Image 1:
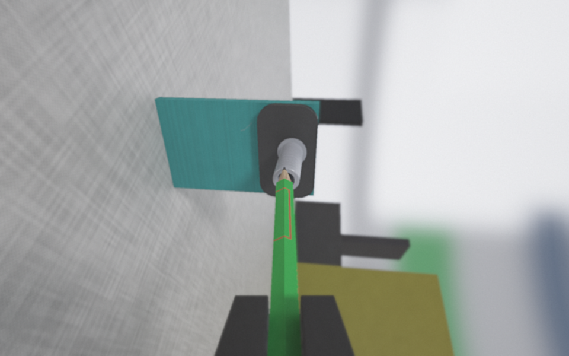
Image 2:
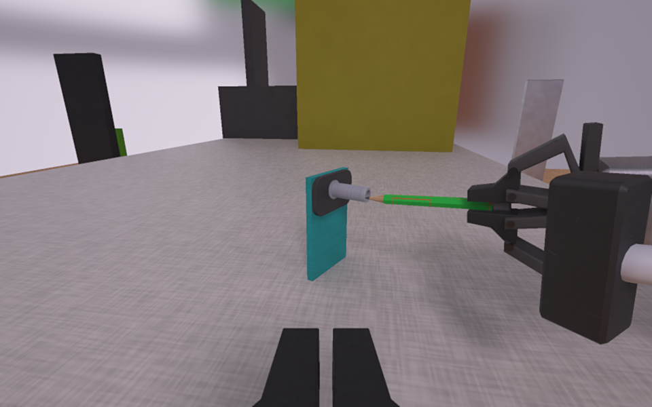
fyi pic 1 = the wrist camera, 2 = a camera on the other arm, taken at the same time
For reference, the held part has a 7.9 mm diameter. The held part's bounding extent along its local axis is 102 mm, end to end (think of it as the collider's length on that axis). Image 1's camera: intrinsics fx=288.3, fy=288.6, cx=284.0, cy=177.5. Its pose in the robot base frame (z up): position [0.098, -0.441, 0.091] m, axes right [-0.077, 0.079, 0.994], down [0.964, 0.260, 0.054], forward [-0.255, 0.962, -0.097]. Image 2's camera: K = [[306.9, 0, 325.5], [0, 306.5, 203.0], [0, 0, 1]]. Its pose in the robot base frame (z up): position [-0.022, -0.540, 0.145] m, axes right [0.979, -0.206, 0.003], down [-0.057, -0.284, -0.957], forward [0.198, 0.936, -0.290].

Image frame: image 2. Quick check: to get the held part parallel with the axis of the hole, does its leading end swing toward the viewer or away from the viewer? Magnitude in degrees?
2° toward

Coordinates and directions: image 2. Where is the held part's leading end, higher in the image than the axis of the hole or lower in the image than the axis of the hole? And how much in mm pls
3 mm lower

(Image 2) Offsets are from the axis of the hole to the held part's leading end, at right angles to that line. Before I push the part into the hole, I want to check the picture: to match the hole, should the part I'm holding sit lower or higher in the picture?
higher

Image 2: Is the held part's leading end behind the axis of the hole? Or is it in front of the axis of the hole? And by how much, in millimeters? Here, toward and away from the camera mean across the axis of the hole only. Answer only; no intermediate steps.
7 mm in front

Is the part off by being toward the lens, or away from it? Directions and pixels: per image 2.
Toward the lens, 7 mm.

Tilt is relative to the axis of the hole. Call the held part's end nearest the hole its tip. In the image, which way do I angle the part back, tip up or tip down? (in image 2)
Tip up

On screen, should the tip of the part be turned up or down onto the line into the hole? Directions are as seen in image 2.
up
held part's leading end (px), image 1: (284, 167)
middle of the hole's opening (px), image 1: (285, 180)
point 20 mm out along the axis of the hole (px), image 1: (280, 203)
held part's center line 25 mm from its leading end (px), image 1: (284, 196)
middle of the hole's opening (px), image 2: (367, 195)
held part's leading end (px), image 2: (365, 197)
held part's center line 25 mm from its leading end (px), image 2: (394, 199)
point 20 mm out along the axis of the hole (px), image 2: (390, 198)
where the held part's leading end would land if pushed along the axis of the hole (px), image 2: (363, 197)
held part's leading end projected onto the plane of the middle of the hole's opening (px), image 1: (284, 166)
